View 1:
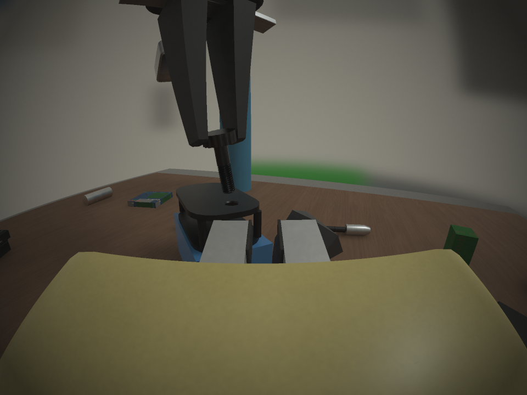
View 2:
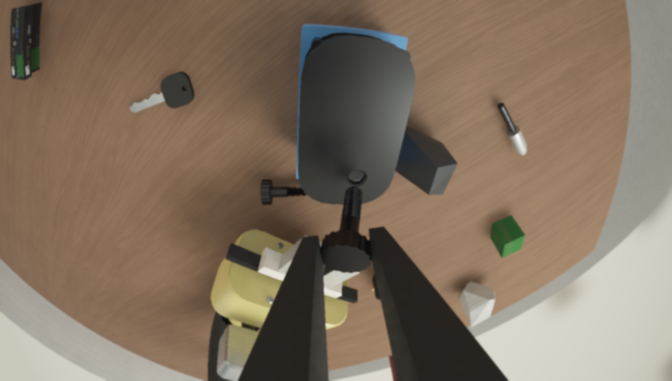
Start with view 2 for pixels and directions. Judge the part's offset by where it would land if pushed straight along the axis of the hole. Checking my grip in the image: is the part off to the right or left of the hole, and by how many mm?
Left, 3 mm
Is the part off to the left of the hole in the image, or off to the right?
It's off to the left.
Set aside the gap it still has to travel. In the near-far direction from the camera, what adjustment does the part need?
Move it nearer the camera.
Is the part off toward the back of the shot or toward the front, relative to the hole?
Toward the back
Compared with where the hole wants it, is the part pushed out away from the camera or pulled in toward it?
Pushed out
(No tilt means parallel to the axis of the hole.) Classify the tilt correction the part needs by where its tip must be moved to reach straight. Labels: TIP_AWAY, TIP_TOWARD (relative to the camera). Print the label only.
TIP_AWAY
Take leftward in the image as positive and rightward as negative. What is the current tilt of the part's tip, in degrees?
-13.0°
